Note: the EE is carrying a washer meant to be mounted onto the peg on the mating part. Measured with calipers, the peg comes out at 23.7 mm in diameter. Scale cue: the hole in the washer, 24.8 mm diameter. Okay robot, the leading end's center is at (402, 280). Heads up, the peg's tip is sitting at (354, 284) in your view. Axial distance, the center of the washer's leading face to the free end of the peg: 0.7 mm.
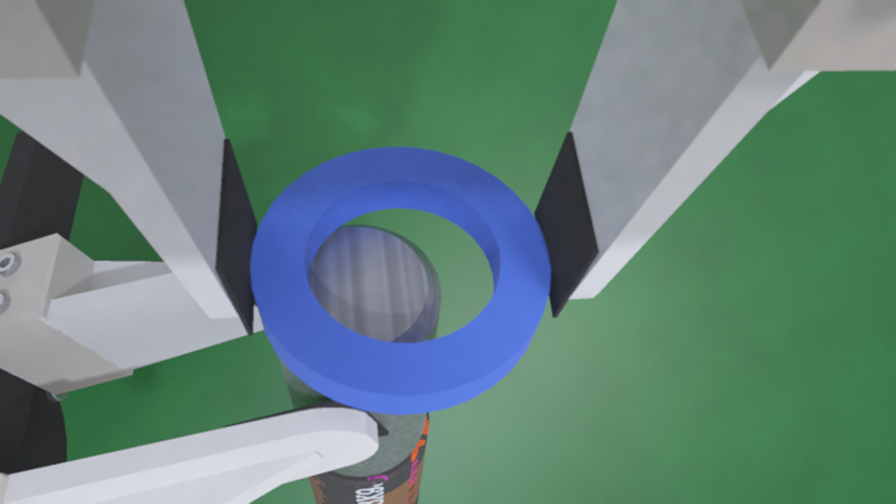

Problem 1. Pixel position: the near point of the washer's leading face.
(407, 415)

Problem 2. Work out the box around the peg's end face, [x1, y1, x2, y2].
[279, 227, 427, 350]

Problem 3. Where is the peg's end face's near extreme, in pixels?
(353, 350)

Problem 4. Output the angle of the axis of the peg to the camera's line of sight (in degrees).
33.1 degrees

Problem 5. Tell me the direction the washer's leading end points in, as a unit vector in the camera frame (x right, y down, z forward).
[-0.09, 0.57, 0.82]

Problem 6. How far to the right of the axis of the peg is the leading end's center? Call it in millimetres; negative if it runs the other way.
6.4

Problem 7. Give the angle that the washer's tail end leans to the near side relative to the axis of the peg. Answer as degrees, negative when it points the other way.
1.0
